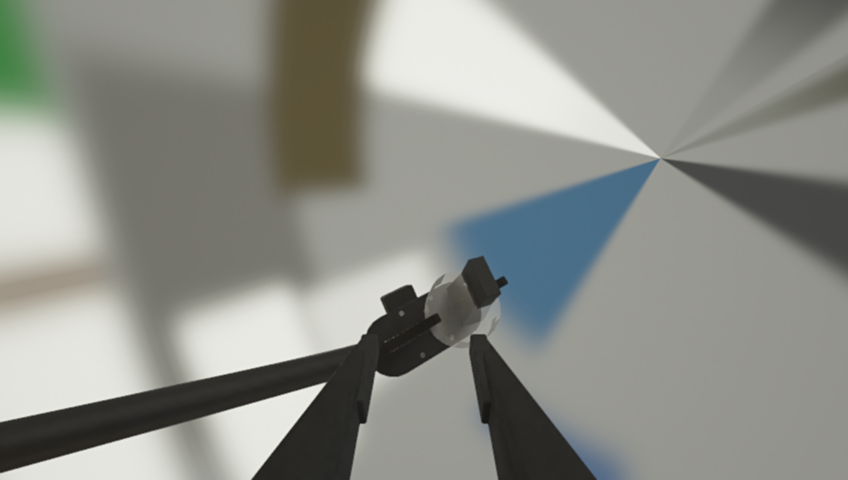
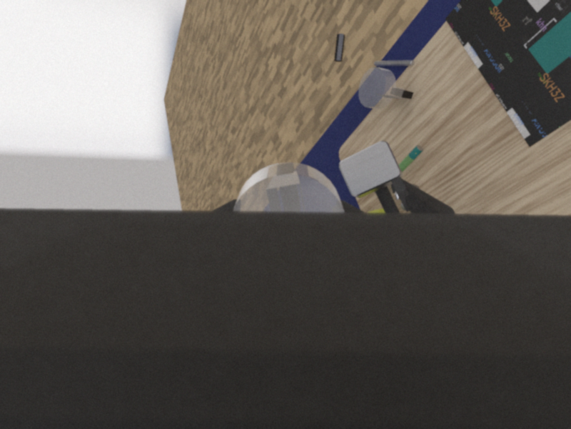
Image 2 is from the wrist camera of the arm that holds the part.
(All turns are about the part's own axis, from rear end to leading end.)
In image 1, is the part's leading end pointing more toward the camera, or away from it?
toward

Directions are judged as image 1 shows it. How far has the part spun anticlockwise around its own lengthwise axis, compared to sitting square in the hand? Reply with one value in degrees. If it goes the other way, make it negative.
-11

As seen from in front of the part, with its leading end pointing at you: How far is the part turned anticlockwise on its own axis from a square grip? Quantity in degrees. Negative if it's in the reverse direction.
-11

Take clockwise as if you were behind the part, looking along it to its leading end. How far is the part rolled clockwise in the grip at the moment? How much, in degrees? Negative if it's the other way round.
-11

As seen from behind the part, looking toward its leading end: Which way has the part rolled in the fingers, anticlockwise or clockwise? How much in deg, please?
11° anticlockwise
